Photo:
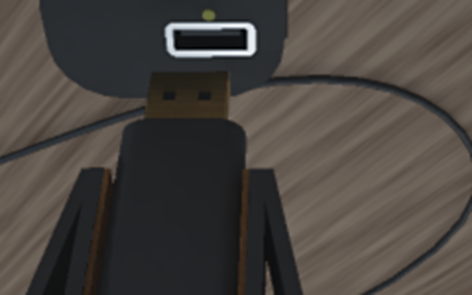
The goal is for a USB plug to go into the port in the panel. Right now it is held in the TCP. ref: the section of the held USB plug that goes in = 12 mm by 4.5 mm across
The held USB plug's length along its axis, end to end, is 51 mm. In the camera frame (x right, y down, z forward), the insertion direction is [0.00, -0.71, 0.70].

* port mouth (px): (210, 39)
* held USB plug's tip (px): (190, 81)
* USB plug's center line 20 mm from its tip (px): (180, 178)
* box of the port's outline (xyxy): [171, 27, 249, 51]
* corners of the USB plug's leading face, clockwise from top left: (151, 70), (229, 70), (230, 91), (153, 92)
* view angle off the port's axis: 40°
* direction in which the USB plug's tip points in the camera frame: [0.00, -0.71, 0.70]
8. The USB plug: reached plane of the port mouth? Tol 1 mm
no
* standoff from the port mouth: 10 mm
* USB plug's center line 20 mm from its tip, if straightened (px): (180, 178)
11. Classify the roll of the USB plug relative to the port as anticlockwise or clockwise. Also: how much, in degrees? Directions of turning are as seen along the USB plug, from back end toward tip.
0°
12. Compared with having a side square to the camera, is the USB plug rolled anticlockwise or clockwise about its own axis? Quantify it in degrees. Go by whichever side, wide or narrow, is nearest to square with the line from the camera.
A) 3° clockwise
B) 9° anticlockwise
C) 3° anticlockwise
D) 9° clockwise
B
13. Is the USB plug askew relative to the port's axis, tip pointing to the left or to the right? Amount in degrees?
0°
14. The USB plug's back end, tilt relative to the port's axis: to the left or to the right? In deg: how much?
0°
